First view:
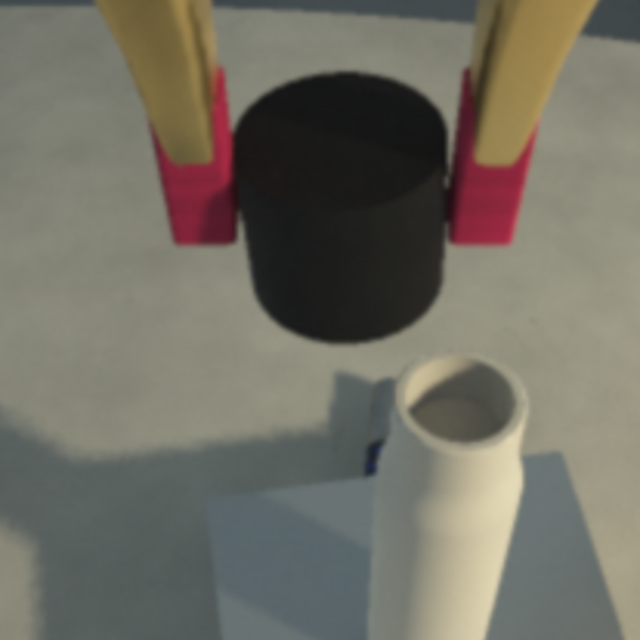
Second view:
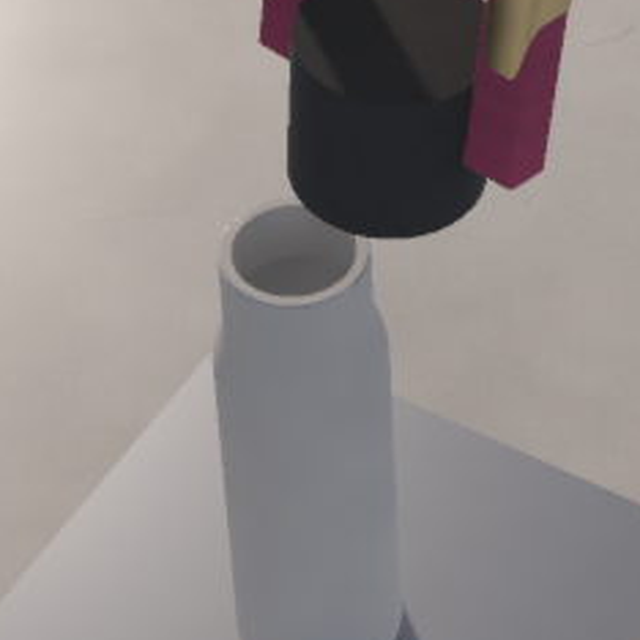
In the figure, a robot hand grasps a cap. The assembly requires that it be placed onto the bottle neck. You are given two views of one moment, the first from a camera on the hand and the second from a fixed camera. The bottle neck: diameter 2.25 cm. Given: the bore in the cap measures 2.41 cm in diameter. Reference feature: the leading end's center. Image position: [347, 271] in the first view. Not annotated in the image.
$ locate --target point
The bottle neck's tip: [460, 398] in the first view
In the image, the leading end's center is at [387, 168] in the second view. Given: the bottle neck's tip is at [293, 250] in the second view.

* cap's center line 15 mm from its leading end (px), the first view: [343, 196]
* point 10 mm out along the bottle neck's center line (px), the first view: [466, 358]
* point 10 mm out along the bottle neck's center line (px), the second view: [290, 202]
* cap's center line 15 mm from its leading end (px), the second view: [391, 90]
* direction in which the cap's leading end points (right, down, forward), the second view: [-0.01, 0.69, 0.73]
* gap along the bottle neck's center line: 29.2 mm
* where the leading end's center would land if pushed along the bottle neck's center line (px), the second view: [393, 310]
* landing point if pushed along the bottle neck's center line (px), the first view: [345, 399]

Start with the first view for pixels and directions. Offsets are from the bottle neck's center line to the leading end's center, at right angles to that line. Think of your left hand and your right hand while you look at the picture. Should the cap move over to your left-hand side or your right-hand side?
It should move over to the right-hand side.

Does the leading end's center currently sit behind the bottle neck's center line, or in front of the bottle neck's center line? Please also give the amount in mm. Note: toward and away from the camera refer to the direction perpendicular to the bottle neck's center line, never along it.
in front, 2.1 mm

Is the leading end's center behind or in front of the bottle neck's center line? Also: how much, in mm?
in front, 2.1 mm

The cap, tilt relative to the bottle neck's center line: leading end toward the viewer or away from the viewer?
away

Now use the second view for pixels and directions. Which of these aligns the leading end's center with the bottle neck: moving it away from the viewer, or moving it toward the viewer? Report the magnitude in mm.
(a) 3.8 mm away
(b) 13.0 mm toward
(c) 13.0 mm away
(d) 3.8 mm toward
c

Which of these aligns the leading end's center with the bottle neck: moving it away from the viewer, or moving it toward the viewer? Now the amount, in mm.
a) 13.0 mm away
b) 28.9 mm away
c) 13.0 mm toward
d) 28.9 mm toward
a
